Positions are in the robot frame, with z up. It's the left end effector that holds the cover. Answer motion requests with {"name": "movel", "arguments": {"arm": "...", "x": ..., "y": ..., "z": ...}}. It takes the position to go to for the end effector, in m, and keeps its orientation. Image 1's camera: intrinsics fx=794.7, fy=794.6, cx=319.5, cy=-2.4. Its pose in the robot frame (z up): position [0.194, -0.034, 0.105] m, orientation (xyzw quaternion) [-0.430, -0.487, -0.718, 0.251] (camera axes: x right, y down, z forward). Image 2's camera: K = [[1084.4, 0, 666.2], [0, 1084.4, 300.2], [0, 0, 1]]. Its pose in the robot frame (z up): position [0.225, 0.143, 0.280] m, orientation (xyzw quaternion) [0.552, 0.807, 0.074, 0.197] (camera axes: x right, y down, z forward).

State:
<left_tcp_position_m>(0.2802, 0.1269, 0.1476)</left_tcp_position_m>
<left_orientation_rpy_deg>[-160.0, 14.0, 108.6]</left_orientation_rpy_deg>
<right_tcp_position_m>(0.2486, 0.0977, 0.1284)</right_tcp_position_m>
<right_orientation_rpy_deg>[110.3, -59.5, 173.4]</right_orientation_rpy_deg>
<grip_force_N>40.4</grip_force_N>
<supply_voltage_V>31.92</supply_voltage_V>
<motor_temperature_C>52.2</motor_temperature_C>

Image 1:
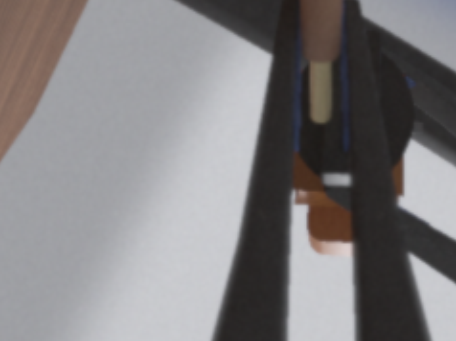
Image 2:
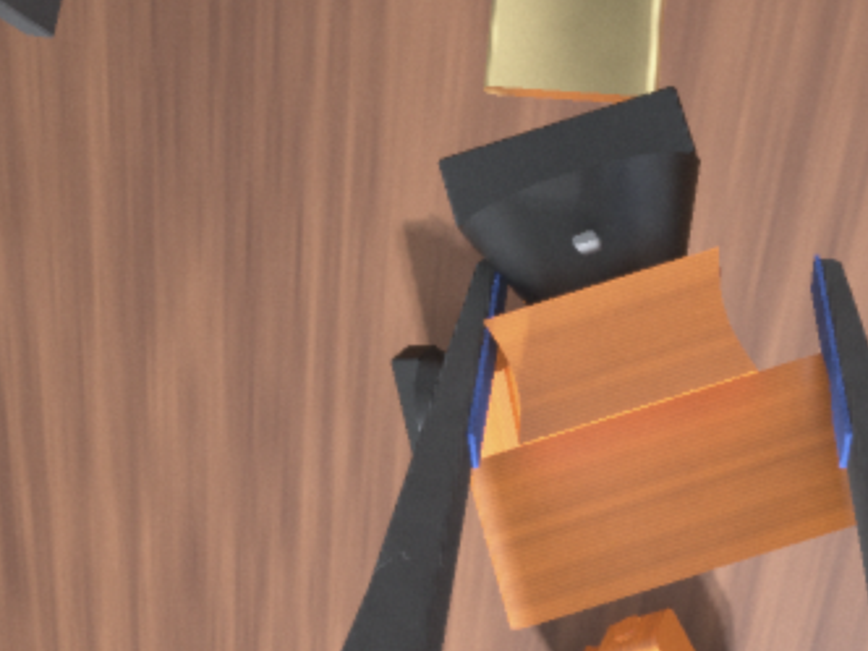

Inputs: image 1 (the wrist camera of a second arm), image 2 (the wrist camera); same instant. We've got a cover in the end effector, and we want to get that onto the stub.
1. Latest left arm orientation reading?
[-160.0, 14.0, 108.6]
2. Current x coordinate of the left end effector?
0.2802
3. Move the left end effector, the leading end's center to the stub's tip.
{"name": "movel", "arguments": {"arm": "left", "x": 0.2775, "y": 0.1242, "z": 0.1386}}
